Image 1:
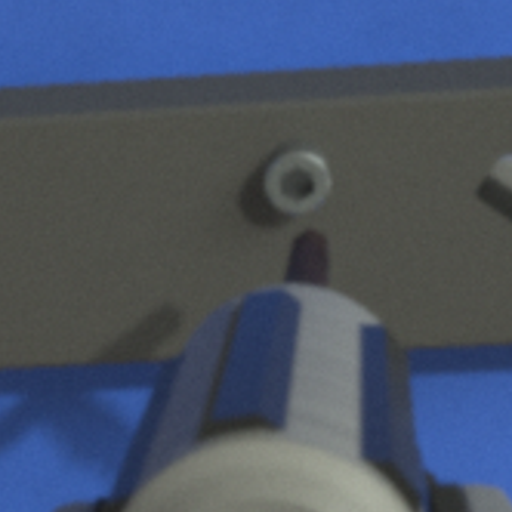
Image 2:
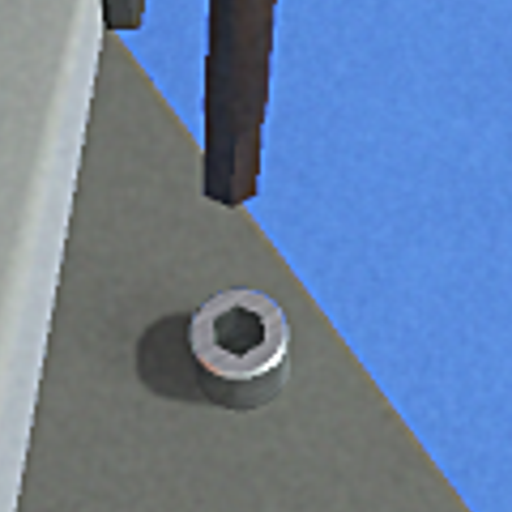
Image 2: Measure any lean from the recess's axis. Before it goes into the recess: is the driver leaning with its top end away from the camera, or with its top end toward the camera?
away
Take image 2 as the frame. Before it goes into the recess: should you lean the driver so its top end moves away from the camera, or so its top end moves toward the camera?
toward
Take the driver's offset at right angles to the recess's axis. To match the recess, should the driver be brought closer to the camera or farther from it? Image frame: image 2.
Farther
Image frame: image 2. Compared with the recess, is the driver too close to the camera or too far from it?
Too close
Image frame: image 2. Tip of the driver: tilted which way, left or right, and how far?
5° to the left
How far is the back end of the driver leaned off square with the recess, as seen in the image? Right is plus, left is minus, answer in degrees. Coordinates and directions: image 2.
5°
